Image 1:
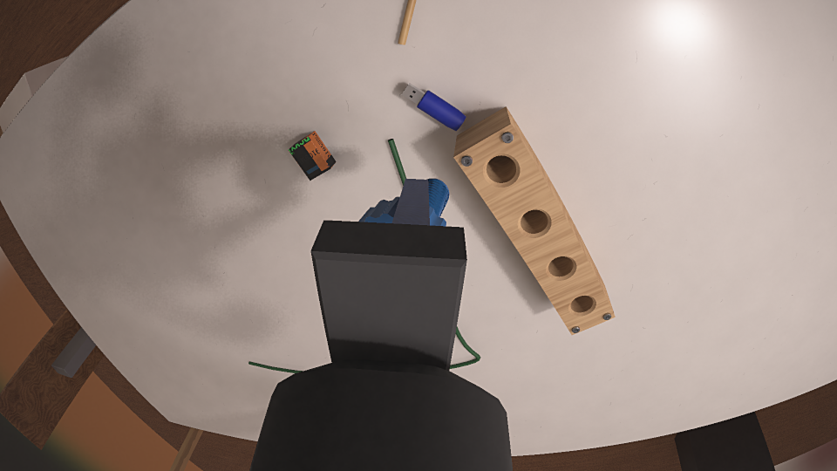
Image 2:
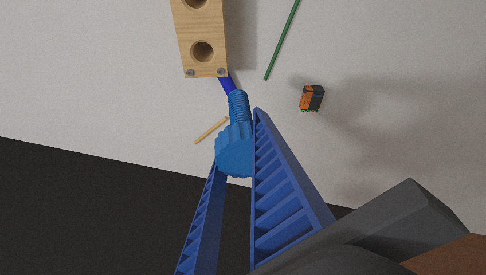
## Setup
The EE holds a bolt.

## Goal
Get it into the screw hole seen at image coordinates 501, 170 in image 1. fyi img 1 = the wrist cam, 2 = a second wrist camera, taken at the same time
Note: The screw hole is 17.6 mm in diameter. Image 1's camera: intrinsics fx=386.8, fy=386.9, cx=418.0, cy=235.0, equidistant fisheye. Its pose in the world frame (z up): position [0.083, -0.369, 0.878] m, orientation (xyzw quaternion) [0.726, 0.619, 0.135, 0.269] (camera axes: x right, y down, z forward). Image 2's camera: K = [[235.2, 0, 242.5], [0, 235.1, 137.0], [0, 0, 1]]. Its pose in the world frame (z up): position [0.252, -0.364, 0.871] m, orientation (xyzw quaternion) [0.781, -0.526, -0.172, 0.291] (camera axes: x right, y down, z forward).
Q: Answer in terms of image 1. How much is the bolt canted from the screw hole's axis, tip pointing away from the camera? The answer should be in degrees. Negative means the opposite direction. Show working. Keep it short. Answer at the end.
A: Tip at (434, 192)
10 mm back along its center line: (429, 200)
If it were straight, that would be at (432, 202)
The difference has a component of 1.2 px nearer to the camera
At about 1.86 px/mm, that's 1.2 / 1.86 = 0.6 mm
Its tail end leans asin(0.6 / 10) = 3° that way, so its tip points further from the camera
So: 3

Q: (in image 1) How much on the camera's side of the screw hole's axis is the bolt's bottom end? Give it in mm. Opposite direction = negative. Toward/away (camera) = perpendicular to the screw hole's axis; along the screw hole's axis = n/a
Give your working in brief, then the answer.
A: Image 1: tip at (434, 192), screw hole at (501, 170)
Image 2: tip at (237, 97), screw hole at (203, 53)
Let g be the gap along the axis, d the offset away from image 1's camera, and s the offset to the right in image 1
s ≈ -35.2 mm
In image 1 it looks 6.5 mm out along the axis: 0.42 g + 0.89 d + 0.17 s = 6.5
In image 2 it looks 22.5 mm out along the axis: 0.36 g - 0.91 d - 0.21 s = 22.5
Solving: g = 35.3 mm, d = -2.6 mm
So: 2.6
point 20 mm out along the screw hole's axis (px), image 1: (503, 186)
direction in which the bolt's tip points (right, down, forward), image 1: [0.26, -0.49, 0.83]
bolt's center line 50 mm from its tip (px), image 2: (244, 144)
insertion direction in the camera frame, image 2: [-0.04, -0.64, 0.77]
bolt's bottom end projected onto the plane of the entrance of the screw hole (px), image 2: (236, 76)
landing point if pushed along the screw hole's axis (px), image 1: (440, 163)

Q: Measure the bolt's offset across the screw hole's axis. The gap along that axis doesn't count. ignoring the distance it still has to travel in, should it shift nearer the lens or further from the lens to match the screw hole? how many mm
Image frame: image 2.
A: nearer the lens, 17.1 mm

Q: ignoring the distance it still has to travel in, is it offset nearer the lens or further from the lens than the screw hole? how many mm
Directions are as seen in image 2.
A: further from the lens, 17.1 mm

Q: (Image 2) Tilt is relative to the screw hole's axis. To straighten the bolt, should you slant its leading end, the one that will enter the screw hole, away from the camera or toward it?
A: away
